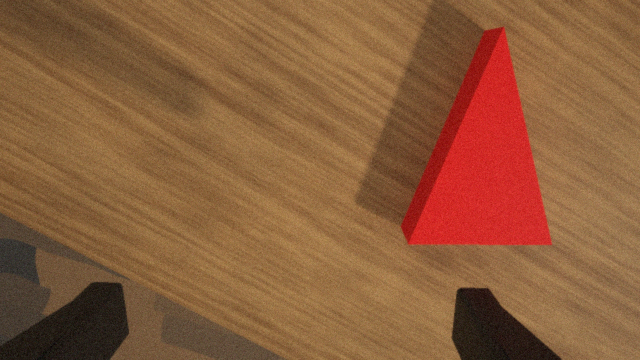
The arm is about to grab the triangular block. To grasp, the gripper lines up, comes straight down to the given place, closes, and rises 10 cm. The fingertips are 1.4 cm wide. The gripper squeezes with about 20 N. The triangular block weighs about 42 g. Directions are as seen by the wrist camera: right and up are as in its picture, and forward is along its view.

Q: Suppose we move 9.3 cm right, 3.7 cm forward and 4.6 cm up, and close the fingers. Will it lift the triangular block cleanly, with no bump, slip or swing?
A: No
